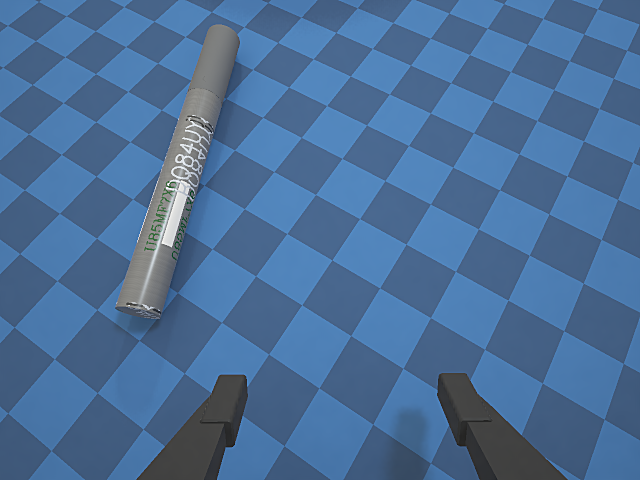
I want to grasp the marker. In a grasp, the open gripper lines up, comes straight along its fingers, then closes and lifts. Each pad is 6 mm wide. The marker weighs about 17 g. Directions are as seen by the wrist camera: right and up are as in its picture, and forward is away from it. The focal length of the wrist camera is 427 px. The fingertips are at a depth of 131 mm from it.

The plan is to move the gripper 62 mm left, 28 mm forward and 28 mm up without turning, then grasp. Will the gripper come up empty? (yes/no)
no

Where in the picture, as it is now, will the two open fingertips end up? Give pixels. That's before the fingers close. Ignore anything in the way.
[93, 285] and [248, 283]
